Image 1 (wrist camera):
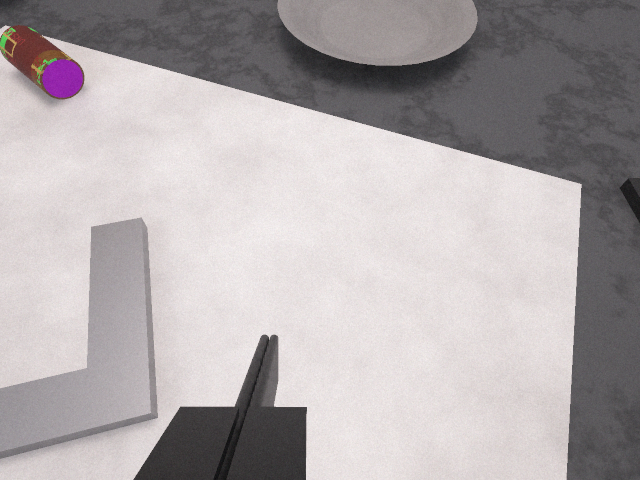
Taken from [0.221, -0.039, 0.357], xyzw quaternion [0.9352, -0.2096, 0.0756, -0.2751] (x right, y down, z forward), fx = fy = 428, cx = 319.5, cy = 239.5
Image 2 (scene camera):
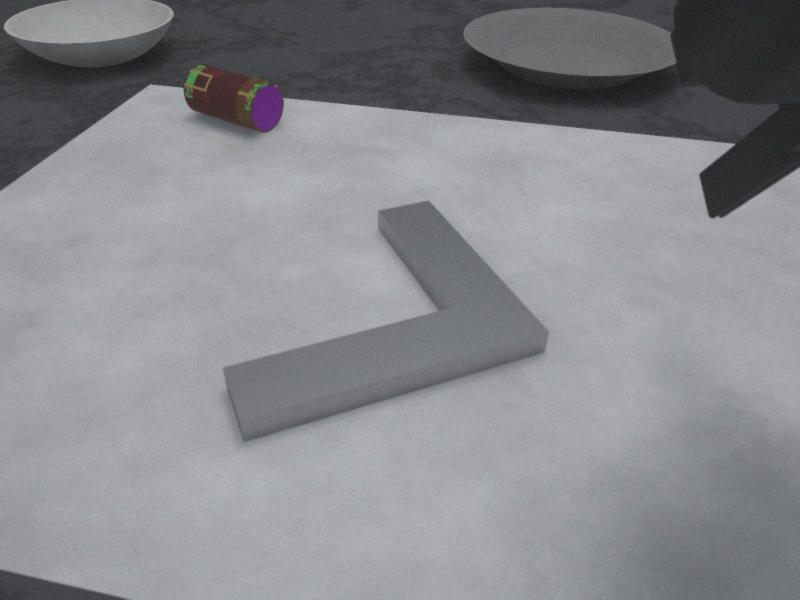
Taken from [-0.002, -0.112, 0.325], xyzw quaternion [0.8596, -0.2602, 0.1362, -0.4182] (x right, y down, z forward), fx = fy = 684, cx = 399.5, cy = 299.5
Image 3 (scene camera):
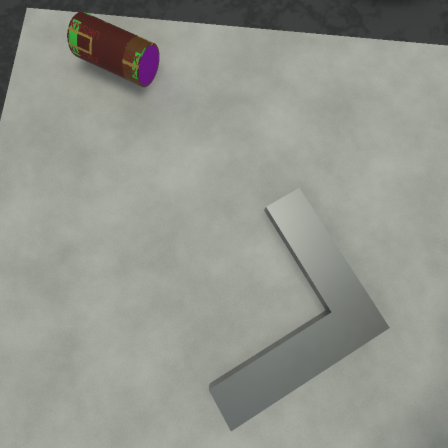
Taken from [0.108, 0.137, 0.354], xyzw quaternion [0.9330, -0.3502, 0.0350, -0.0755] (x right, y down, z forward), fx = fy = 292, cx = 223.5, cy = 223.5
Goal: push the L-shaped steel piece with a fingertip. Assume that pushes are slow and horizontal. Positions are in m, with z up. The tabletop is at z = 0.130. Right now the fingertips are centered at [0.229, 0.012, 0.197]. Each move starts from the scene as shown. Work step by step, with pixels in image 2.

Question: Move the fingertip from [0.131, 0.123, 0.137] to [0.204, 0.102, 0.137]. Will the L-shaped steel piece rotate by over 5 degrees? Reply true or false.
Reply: Center of mass: [413, 313]
Path: [349, 265] to [493, 240]
Looking along the push, its line passes 0.043 m left of the center of mass.
Pushing on the left turns it clockwise.
Answer: true

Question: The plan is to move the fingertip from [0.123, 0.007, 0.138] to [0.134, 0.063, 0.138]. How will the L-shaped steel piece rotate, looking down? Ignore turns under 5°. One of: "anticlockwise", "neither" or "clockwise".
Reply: Center of mass: [413, 313]
Path: [494, 424] to [428, 329]
Looking along the push, its line passes 0.001 m right of the center of mass.
That leaves almost no lever to turn it.
Answer: neither

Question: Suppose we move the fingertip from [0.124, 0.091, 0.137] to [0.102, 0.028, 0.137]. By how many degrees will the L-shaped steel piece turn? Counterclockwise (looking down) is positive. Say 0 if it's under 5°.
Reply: Center of mass: [413, 313]
Path: [371, 304] to [412, 413]
Looking along the push, its line passes 0.016 m right of the center of mass.
Pushing on the right turns it counterclockwise.
Answer: 24

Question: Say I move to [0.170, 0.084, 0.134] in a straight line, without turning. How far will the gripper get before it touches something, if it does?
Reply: Path of the gripper's tip: [711, 194] to [463, 285]
Height above the table: 0.067 m to 0.004 m
After 0.088 m, a finger hits the L-shaped steel piece at [508, 289].
Answer: About 0.088 m
